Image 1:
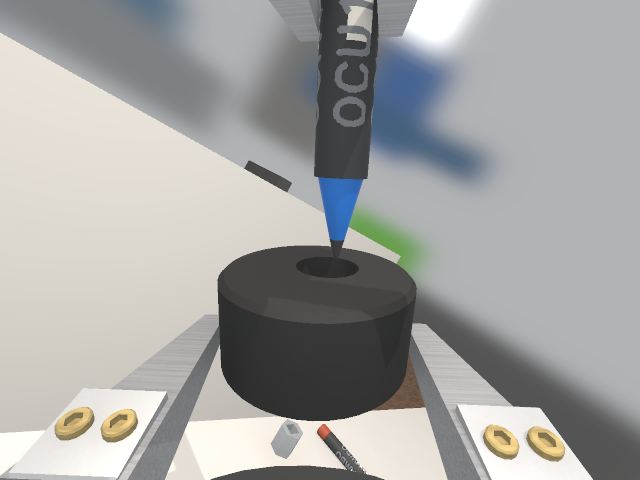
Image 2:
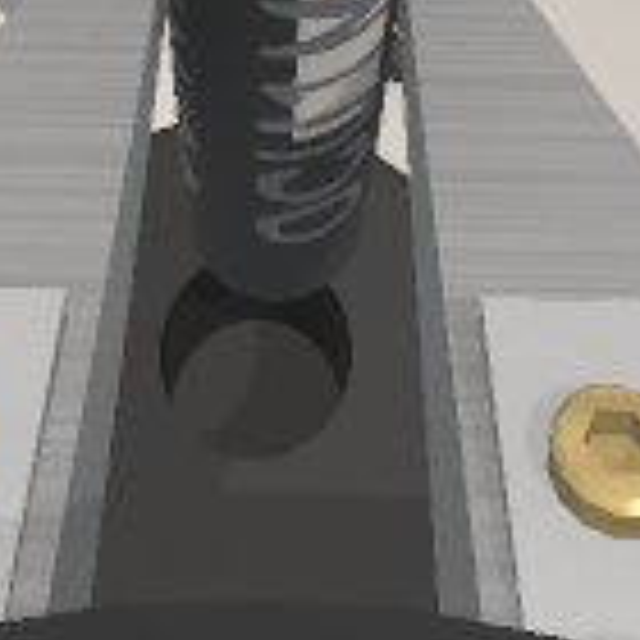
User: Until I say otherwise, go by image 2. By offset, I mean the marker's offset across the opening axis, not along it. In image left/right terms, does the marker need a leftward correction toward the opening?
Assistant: Yes

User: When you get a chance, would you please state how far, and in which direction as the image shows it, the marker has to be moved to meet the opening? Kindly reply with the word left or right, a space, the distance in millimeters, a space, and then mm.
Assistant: left 1.7 mm

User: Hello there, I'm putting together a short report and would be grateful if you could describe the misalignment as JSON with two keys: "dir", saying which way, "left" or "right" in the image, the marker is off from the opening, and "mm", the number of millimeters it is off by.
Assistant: {"dir": "right", "mm": 1.7}

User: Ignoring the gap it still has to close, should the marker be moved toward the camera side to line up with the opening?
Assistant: Yes

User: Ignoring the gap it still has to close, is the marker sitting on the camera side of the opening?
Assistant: No
